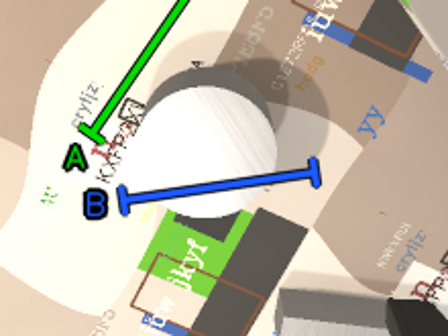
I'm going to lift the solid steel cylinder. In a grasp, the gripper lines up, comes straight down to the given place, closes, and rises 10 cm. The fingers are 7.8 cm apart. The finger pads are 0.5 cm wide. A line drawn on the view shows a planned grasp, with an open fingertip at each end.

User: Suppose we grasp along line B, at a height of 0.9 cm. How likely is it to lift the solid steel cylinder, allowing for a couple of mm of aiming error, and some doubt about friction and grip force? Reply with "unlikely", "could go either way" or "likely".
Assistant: unlikely
